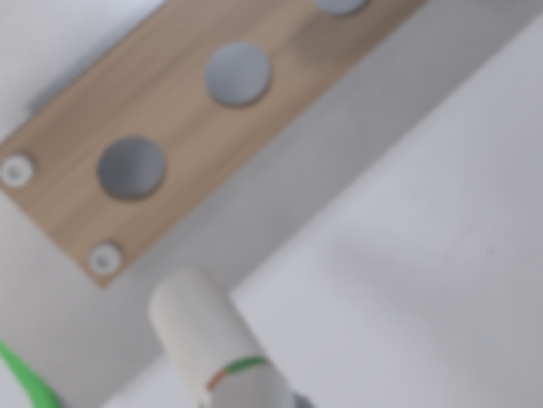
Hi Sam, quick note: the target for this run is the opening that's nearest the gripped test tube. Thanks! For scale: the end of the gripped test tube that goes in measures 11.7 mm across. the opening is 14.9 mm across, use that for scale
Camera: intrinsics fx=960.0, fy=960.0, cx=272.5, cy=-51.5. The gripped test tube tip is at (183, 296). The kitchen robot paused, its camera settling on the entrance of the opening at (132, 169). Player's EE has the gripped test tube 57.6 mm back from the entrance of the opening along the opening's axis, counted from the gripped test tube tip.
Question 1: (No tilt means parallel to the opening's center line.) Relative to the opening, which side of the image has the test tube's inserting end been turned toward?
Left

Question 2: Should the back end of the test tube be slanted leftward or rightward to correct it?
It should be slanted leftward.

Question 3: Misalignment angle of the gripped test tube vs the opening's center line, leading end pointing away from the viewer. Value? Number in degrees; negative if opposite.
-13

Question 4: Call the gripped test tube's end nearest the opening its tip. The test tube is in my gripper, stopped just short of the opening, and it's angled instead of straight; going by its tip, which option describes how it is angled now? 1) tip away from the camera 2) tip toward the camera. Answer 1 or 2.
2
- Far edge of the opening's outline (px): (138, 202)
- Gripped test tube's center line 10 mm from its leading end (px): (207, 338)
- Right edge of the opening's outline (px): (166, 161)
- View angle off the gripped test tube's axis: 43°
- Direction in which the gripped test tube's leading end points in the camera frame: [-0.43, -0.30, 0.85]
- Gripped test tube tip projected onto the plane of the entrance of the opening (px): (152, 163)
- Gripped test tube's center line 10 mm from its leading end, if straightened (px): (191, 330)
